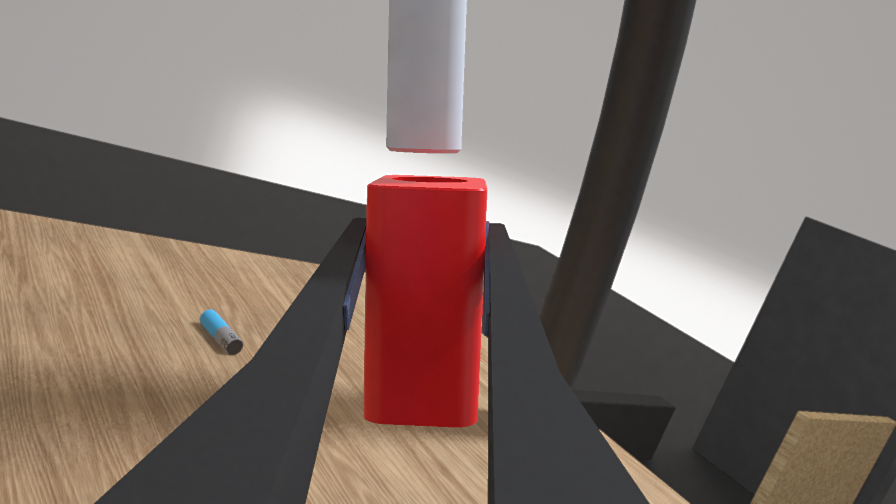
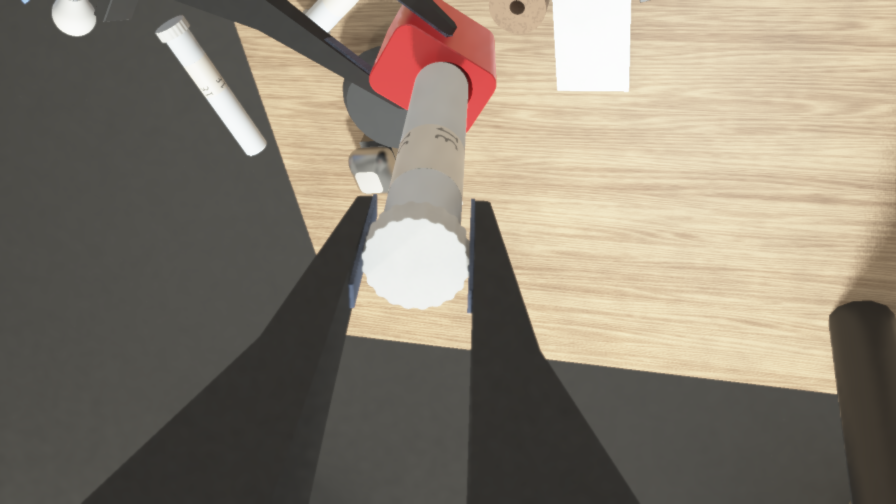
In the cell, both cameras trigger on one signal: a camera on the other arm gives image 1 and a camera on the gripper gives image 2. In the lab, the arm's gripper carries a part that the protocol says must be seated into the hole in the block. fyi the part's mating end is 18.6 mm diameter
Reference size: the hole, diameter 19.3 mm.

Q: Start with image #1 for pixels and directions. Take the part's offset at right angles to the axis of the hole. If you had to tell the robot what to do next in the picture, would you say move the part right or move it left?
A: I'd say move it right.

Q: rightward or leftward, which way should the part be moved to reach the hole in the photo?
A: rightward

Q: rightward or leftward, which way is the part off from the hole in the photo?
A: leftward

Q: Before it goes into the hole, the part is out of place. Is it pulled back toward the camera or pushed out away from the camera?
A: Pulled back
